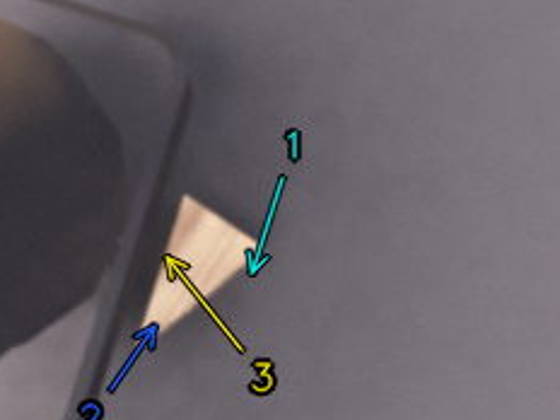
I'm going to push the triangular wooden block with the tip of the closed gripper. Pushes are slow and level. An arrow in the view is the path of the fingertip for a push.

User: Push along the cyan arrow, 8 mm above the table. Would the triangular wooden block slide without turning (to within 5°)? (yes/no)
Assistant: no
